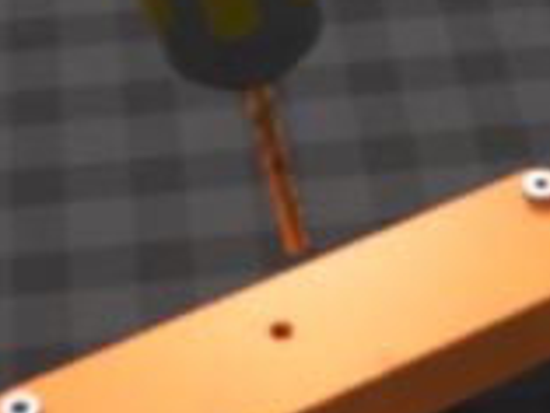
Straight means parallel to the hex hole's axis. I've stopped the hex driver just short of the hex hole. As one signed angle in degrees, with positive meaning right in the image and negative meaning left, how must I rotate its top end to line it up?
8.5°
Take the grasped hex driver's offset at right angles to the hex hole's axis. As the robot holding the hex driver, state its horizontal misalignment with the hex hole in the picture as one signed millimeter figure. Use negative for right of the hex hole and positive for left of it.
-3 mm
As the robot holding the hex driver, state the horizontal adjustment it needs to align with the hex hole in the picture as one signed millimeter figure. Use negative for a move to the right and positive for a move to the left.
+3 mm
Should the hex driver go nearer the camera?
Yes
